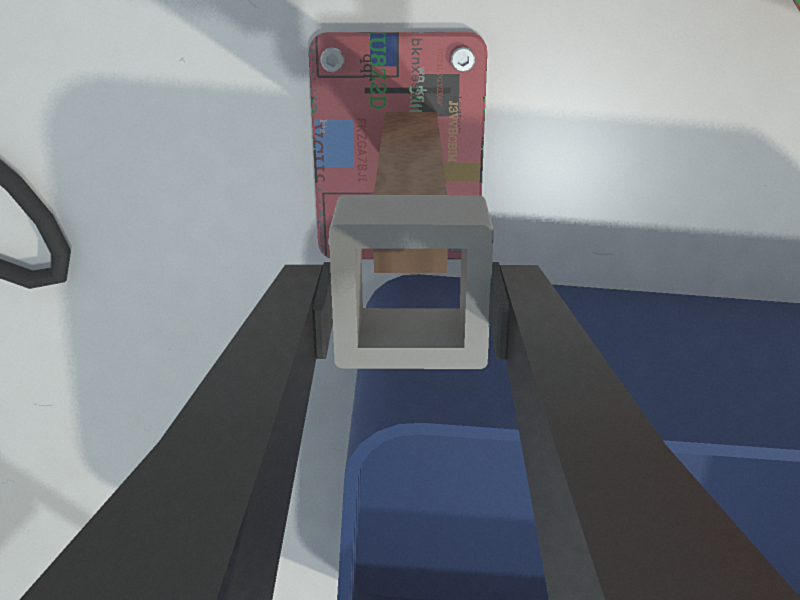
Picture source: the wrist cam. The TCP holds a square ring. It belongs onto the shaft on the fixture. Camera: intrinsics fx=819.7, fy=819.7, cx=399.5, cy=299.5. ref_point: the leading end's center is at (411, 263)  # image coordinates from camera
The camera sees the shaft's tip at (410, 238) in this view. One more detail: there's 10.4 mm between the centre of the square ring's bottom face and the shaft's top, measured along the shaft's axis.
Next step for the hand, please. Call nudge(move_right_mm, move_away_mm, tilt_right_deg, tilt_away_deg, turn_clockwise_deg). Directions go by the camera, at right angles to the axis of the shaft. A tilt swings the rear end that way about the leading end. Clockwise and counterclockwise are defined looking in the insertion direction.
nudge(-0.2, 0.0, 0, 0, 0)
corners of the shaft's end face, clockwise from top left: (372, 203), (448, 203), (446, 273), (373, 272)
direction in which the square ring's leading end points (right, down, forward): [0.02, -0.42, 0.91]
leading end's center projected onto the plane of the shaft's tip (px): (411, 238)
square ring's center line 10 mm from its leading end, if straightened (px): (411, 291)
